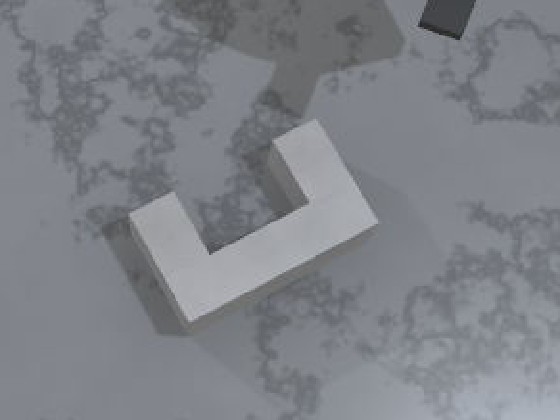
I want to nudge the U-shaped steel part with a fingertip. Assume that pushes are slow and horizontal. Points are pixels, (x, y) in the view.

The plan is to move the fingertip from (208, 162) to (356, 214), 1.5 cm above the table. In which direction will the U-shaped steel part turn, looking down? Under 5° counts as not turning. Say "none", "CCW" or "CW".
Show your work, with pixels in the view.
In the view, it goes mostly right.
The center of mass is at (257, 238).
The push's line passes above the center of mass.
Pushing right, above the center of mass, turns it clockwise.
Answer: CW
